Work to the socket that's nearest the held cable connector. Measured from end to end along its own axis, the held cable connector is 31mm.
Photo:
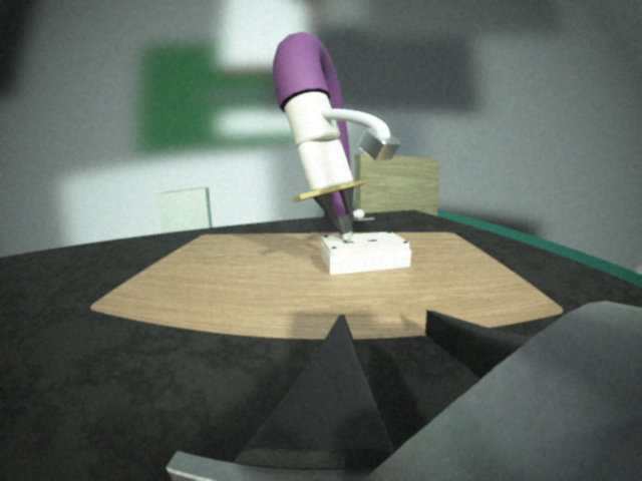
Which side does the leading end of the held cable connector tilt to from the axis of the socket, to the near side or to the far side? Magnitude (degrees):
8° to the near side

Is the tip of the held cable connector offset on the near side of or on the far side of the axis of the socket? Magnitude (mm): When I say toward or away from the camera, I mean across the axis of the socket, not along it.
Can't tell exactly from this view: probably between 1.0 mm to the near side and 19.0 mm to the far side. A closer look or another angle would help.

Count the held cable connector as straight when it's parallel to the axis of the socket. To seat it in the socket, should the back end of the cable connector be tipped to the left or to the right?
right

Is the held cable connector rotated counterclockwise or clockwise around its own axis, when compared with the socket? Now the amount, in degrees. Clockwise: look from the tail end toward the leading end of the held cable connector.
Hard to tell from this view: somewhere between 5° counterclockwise and 46° counterclockwise. I'd look again from closer, or from another side.
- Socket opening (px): (348, 242)
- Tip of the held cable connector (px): (348, 238)
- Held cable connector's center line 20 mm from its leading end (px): (344, 223)
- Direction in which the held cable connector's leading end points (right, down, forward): [0.29, 0.95, 0.11]
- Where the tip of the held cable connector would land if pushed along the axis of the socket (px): (348, 241)
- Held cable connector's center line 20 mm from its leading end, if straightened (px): (348, 223)
